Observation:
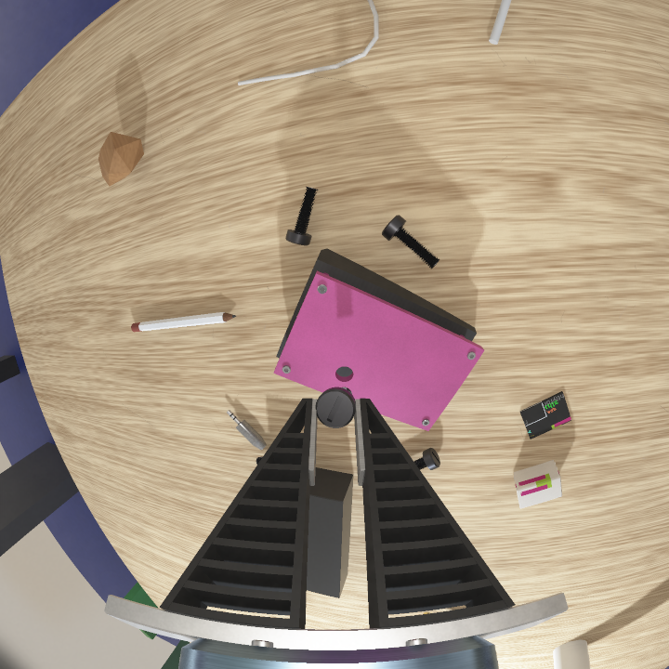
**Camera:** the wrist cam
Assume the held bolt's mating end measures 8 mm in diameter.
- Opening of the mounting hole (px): (344, 374)
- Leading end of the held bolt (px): (344, 395)
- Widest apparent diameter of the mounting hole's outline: 18 px
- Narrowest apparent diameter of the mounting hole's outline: 15 px
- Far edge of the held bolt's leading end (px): (343, 403)
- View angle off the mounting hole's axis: 31°
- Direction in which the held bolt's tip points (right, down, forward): [0.13, 0.01, 0.99]
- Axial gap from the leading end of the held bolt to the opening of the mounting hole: 18.7 mm
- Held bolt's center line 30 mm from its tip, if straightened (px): (343, 437)
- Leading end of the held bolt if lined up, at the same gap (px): (344, 394)
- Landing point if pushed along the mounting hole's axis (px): (344, 374)

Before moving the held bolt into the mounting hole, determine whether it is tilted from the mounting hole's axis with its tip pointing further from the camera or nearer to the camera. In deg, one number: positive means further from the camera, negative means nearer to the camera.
25

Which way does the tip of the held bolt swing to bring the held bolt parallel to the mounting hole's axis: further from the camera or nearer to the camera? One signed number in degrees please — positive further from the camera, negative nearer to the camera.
-25
